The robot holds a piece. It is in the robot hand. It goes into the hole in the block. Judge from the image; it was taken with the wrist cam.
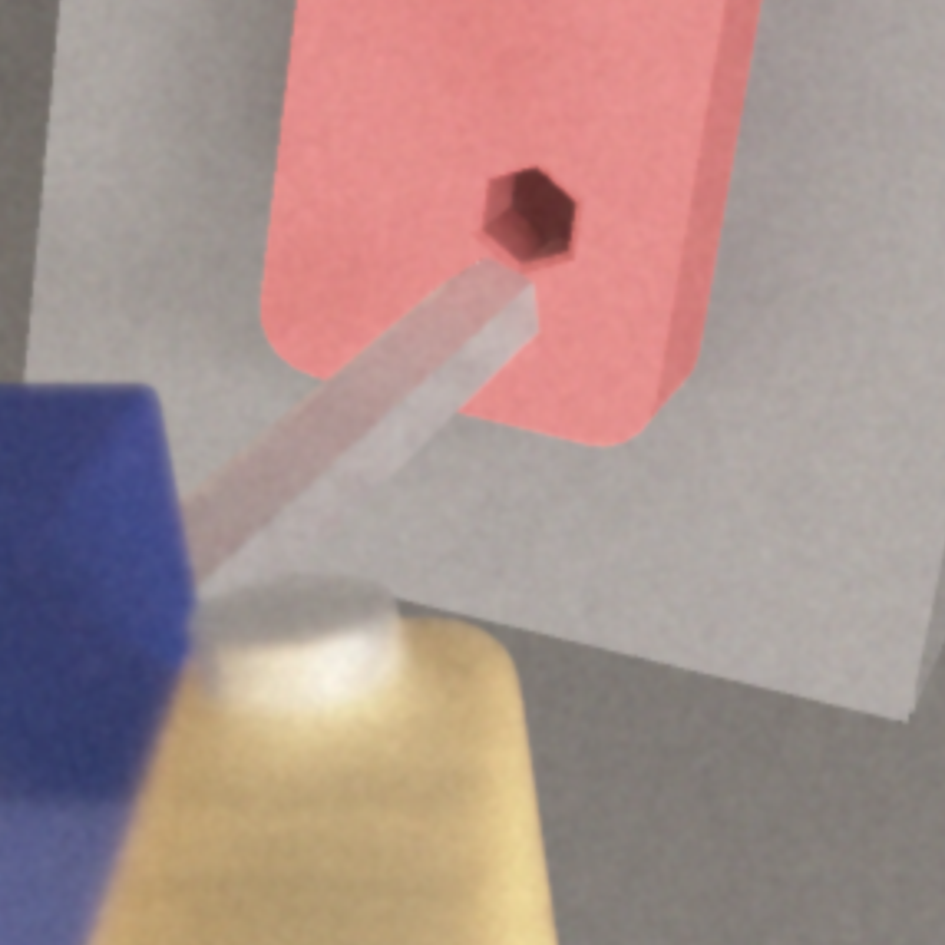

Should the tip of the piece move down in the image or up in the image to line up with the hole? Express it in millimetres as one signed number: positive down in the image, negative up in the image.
-2

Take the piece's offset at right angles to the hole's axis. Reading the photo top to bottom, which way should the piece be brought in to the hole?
Toward the top

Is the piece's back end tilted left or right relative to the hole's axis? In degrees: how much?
1 degree right

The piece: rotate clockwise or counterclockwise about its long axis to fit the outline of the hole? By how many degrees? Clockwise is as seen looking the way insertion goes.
15 degrees clockwise

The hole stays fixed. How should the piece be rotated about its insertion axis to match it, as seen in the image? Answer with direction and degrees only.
clockwise 15 degrees
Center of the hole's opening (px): [526, 217]
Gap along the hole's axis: 10 mm
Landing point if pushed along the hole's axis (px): [547, 260]
